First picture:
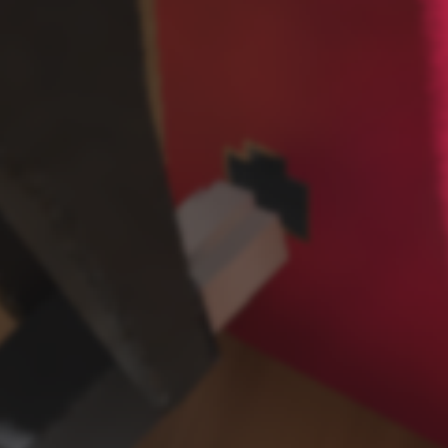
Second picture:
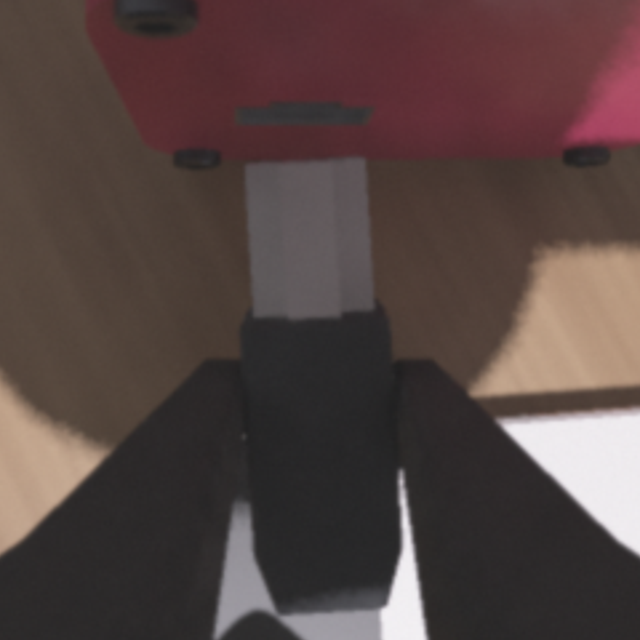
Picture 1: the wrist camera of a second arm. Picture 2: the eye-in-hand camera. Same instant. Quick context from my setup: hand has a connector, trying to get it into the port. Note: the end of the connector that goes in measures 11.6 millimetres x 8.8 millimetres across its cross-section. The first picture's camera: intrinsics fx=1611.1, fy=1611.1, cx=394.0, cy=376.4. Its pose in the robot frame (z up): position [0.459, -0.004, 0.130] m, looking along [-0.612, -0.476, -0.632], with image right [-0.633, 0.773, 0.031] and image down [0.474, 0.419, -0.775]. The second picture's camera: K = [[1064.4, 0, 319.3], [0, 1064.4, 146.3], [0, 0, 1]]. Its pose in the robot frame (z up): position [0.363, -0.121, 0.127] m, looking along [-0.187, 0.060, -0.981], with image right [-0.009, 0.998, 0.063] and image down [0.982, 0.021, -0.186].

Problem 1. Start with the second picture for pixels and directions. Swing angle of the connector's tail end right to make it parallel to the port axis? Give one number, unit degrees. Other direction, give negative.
-3
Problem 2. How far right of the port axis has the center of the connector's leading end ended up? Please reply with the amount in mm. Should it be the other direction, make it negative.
0.1
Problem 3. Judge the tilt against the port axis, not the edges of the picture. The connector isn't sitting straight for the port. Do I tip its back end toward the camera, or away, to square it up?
Toward
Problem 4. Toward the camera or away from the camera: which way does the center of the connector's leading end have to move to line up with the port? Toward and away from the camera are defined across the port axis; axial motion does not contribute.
toward
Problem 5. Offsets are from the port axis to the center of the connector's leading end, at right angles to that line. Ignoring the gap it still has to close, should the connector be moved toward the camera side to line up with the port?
Yes
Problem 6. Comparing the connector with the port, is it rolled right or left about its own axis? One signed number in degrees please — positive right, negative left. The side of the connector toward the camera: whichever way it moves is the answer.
-4
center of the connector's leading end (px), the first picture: (245, 221)
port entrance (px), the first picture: (266, 194)
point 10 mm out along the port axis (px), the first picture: (209, 230)
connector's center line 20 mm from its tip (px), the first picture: (136, 327)
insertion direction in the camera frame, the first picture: [0.61, -0.49, 0.62]
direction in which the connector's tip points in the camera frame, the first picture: [0.56, -0.64, 0.52]
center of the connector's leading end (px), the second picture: (304, 159)
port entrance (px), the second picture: (303, 116)
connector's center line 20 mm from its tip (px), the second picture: (317, 360)
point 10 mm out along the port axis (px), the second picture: (304, 217)
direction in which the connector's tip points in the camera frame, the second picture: [-0.06, -1.00, -0.01]
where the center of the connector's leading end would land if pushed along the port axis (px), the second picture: (304, 120)
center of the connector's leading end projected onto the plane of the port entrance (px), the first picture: (268, 207)
